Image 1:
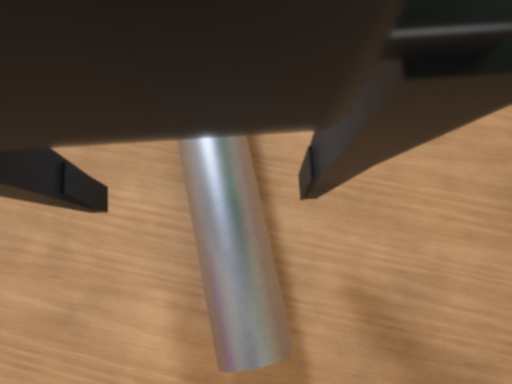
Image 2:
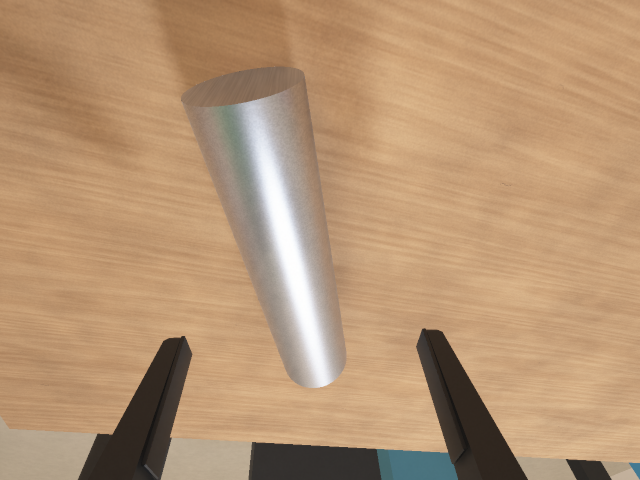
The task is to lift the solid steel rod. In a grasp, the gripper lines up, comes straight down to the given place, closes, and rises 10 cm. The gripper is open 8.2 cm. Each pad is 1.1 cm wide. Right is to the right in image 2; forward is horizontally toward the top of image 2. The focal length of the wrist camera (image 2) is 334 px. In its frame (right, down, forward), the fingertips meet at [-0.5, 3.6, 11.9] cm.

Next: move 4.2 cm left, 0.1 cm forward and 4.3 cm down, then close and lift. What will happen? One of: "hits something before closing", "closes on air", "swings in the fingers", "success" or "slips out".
hits something before closing

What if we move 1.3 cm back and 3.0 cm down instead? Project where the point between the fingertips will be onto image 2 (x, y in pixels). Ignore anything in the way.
[305, 298]

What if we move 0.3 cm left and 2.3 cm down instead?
[297, 292]

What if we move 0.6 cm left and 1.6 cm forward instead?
[284, 313]
